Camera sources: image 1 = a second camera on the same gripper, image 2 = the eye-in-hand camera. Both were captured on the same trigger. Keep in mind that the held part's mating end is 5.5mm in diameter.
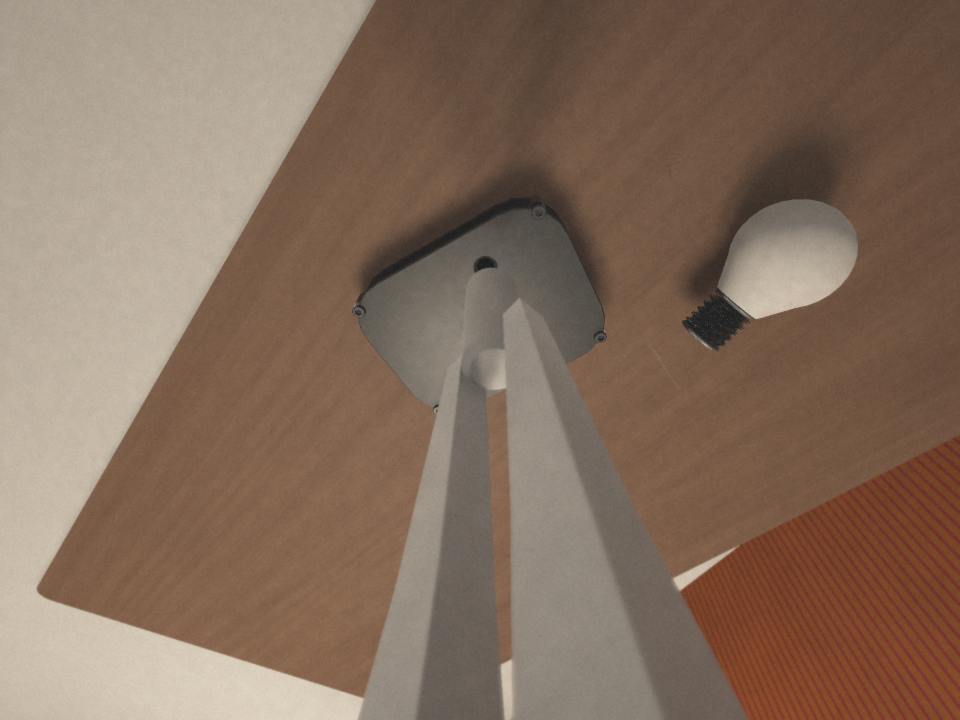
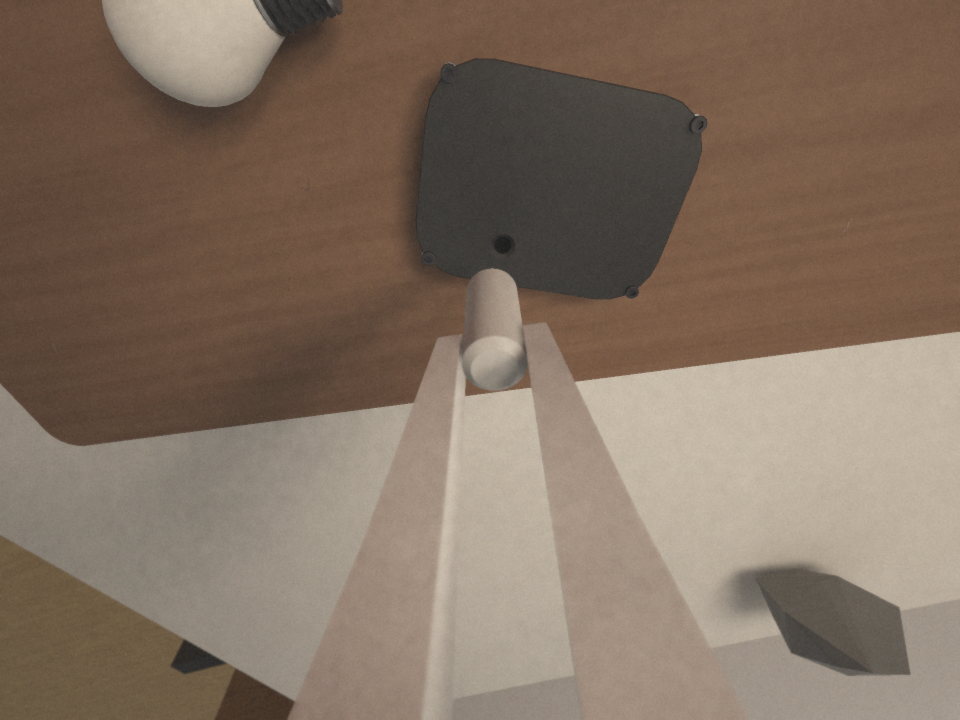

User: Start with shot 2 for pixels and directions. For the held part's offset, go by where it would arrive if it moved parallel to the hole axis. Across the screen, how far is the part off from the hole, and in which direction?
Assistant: 4 mm to the left

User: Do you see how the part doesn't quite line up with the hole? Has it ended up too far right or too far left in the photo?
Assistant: It's ended up too far left.

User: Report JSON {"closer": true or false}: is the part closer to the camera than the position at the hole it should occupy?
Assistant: {"closer": false}

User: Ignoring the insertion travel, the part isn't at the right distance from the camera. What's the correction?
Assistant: Bring it closer to the camera.
